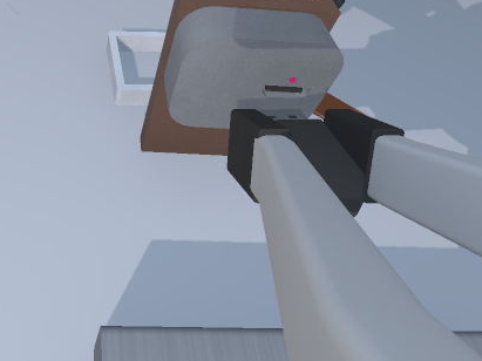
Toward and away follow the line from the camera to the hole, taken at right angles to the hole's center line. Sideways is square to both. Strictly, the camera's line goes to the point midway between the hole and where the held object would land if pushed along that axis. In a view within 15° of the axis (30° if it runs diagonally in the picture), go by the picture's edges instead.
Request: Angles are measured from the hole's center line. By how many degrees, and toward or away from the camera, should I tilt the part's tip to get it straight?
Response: 10 degrees, toward the camera.

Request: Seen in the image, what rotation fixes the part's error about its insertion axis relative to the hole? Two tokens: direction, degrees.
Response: clockwise 5

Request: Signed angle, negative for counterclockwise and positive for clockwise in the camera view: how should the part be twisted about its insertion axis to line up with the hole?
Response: 5°

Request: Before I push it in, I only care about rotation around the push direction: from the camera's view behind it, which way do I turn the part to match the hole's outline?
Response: Clockwise

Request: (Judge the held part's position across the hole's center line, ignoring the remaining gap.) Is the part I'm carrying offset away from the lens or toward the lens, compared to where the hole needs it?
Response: It's offset away from the lens.

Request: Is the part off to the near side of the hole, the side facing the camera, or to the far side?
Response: far

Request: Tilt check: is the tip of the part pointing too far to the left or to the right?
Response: left

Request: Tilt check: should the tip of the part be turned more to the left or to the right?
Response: right

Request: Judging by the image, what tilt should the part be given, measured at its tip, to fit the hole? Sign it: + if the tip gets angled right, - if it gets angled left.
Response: 8°

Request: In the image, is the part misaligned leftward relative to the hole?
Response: Yes

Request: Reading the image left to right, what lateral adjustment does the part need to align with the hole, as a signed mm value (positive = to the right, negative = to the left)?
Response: +5 mm

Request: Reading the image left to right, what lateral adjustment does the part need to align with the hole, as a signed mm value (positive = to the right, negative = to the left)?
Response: +5 mm
